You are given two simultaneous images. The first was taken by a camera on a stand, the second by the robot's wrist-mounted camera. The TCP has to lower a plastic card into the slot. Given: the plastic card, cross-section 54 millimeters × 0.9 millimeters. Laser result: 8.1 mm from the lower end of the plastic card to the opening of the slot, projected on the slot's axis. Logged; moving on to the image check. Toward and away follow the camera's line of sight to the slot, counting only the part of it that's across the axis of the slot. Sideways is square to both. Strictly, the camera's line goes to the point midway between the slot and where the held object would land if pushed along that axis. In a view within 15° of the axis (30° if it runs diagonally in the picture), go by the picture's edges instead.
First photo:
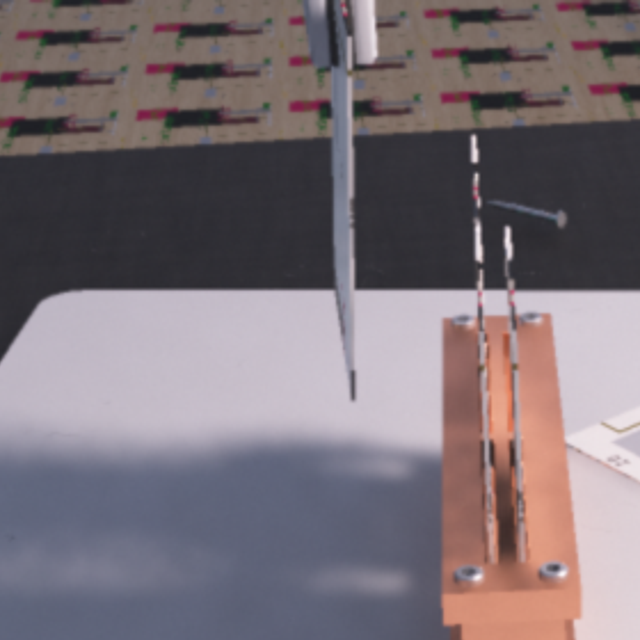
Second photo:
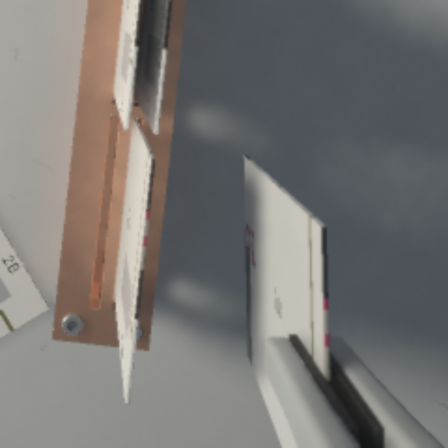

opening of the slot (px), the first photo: [511, 379]
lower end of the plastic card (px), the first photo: [344, 346]
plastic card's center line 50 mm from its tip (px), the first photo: [342, 149]
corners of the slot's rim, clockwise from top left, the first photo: [503, 332], [513, 331], [520, 430], [509, 431]
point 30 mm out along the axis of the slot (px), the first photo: [506, 262]
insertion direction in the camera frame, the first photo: [0.02, 0.83, 0.56]
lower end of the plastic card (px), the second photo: [247, 254]
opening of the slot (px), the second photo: [105, 212]
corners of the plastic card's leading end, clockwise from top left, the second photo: [244, 160], [247, 160], [250, 349], [247, 349]
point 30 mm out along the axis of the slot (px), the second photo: [108, 246]
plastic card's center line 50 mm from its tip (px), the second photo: [283, 318]
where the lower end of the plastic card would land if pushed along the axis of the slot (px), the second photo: [241, 244]
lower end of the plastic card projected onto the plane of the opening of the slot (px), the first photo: [347, 377]

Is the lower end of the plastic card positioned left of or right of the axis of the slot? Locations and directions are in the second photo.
right

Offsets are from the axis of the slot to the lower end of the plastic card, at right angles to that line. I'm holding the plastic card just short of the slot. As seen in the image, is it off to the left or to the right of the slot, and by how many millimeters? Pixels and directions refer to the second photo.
To the right, 33.3 mm

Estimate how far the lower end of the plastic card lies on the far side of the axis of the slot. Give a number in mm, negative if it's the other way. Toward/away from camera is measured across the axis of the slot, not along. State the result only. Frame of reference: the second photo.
22.8

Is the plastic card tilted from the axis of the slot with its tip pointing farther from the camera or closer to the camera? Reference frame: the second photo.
farther

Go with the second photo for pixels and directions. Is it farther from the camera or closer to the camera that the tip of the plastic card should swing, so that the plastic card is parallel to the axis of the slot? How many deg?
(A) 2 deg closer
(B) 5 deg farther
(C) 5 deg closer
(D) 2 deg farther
C

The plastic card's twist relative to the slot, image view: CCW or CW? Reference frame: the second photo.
CCW

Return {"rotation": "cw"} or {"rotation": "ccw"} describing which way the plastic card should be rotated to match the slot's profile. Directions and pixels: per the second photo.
{"rotation": "cw"}

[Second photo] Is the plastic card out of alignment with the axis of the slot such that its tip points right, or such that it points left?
right

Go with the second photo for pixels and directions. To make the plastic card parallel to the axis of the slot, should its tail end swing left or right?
right
